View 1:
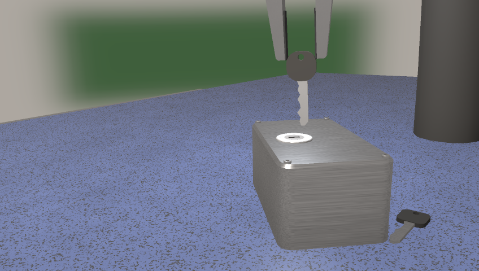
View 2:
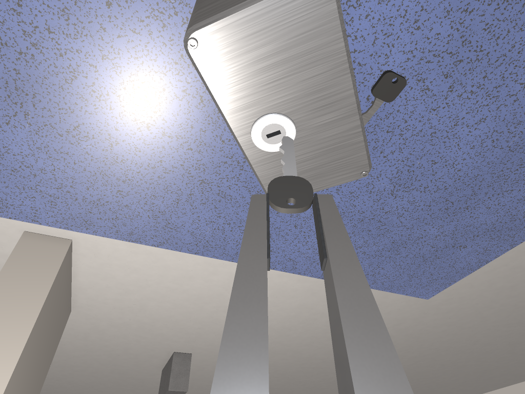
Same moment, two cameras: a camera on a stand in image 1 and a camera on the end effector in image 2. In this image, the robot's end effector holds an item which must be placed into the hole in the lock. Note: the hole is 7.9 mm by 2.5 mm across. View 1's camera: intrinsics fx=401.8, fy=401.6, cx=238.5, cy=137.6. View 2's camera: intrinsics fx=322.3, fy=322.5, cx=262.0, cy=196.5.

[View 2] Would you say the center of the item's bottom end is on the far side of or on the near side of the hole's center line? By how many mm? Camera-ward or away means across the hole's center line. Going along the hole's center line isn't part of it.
Near side, 2 mm
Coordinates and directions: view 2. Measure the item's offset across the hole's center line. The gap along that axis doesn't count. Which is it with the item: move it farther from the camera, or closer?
Move it farther from the camera, 2 mm.
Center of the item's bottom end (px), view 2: (285, 137)
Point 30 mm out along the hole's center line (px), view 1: (294, 93)
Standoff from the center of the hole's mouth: 8 mm
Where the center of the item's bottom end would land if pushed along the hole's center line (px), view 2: (284, 129)
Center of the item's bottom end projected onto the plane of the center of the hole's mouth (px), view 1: (302, 136)
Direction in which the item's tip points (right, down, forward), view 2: [0.00, -0.73, 0.69]
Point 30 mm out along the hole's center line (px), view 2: (277, 171)
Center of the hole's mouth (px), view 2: (273, 134)
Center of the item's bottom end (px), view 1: (303, 125)
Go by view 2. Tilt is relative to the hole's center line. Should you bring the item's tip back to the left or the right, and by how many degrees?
The left, 2°
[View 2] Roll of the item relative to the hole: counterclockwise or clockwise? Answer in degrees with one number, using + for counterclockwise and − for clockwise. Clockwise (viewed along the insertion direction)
-21
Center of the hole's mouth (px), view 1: (294, 137)
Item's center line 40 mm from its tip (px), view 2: (290, 194)
